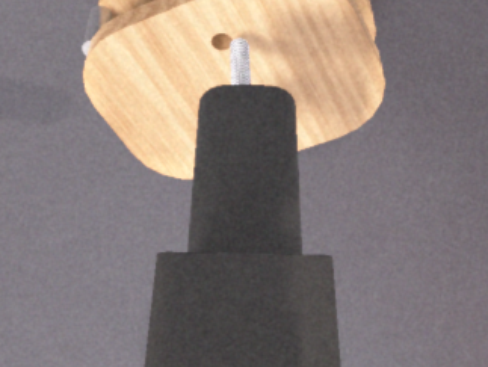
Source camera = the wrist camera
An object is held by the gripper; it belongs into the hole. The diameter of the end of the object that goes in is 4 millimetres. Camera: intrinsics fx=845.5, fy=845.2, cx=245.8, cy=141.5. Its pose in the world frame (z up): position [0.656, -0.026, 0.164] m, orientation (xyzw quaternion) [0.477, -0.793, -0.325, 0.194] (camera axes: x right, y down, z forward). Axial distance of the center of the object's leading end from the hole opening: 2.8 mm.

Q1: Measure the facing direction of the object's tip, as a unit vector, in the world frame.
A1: [0.03, 0.03, -1.00]
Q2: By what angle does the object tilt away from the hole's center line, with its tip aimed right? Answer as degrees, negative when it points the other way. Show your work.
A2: Tip at (239, 45)
10 mm back along its center line: (240, 77)
If it were straight, that would be at (239, 77)
The difference has a component of 2.0 px right
At about 5.12 px/mm, that's 2.0 / 5.12 = 0.4 mm
Its tail end leans asin(0.4 / 10) = 2° that way, so its tip points left
Answer: -2
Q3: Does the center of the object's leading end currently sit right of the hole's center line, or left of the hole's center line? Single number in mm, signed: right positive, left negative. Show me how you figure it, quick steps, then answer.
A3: Tip at (239, 45), hole at (221, 42)
Gap along the axis ≈ 2.8 mm
Pushed straight in, it lands at (239, 36)
Its miss has a component of 17.5 px right
Scale that way ≈ 4.84 px/mm
Offset = 17.5 / 4.84 = 3.6 mm
Answer: 3.6
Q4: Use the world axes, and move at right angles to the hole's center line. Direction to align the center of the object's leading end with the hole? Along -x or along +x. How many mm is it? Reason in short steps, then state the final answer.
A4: Move right ≈ -3.6 mm, along [-0.50, -0.87, 0.00]
Move farther from the camera ≈ 1.5 mm, along [-0.87, 0.50, 0.00]
x: -3.6 × -0.5 + 1.5 × -0.87 = 0.5 mm
Answer: 0.5 mm +x
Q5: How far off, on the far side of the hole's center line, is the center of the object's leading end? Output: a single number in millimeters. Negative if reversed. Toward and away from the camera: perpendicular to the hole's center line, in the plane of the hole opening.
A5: -1.5
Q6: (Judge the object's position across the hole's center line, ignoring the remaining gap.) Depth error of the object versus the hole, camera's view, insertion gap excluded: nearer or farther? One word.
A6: nearer
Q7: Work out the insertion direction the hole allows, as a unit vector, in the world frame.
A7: [0.00, 0.00, -1.00]
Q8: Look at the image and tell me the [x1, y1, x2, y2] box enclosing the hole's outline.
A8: [211, 33, 232, 50]
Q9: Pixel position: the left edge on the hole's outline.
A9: (211, 41)
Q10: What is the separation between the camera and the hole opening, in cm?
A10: 17.6 cm
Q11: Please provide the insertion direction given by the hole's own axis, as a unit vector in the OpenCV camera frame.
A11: [0.00, -0.70, 0.71]
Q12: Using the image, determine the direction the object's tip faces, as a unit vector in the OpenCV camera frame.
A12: [-0.04, -0.71, 0.70]
